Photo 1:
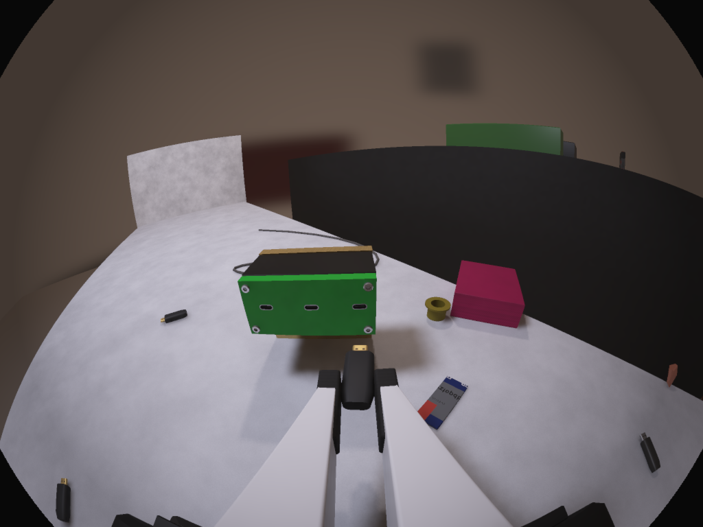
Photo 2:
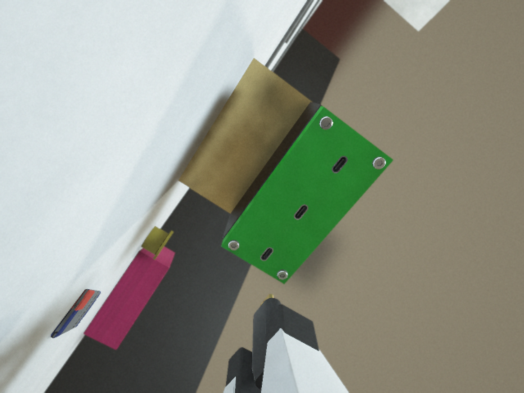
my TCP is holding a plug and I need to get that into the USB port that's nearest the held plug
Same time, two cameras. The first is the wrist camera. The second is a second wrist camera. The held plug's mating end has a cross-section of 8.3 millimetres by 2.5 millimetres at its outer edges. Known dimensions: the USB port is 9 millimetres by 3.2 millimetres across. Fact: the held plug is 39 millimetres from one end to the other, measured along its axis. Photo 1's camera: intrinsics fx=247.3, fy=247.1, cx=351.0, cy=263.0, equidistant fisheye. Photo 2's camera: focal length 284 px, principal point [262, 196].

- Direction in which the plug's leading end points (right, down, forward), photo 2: [-0.01, -0.29, 0.96]
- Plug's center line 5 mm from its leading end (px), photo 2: [267, 307]
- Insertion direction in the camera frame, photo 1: [0.00, -0.39, 0.92]
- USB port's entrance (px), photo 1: [359, 306]
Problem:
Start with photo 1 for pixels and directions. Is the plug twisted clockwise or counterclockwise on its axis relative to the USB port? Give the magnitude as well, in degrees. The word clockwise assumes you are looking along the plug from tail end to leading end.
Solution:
0.0 deg
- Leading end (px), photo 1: [360, 346]
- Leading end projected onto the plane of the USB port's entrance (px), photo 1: [358, 306]
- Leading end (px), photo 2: [266, 300]
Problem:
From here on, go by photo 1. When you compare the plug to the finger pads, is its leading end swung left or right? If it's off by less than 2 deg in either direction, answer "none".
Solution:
Right
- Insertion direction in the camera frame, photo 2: [0.02, -0.35, 0.94]
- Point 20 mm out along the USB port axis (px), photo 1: [360, 324]
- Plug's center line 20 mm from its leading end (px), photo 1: [358, 374]
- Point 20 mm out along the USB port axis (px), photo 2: [266, 274]
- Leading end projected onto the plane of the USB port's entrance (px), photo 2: [267, 253]
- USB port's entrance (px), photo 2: [266, 254]
